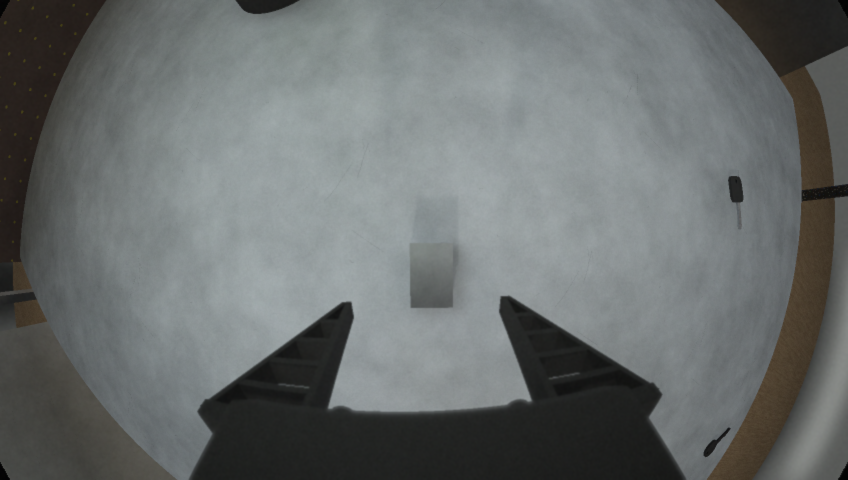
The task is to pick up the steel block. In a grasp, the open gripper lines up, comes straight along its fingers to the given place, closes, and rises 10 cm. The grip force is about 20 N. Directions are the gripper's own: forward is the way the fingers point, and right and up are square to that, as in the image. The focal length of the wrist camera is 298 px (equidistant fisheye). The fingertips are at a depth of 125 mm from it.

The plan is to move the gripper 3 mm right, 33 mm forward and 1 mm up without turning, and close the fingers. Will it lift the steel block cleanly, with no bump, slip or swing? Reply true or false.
true
